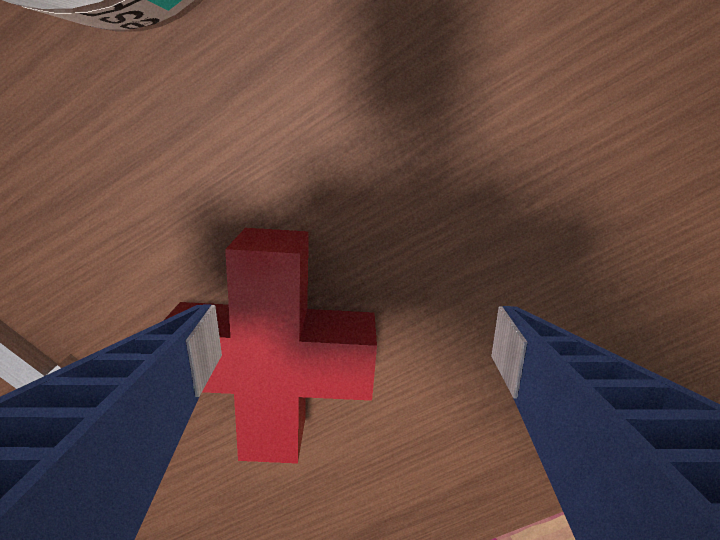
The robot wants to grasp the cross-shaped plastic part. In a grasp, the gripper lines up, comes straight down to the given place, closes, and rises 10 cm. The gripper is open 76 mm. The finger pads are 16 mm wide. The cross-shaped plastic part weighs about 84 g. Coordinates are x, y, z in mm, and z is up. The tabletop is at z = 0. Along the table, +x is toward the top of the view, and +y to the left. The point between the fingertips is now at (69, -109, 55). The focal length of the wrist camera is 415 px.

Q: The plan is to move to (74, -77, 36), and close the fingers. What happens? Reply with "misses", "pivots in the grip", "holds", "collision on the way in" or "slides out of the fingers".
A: misses
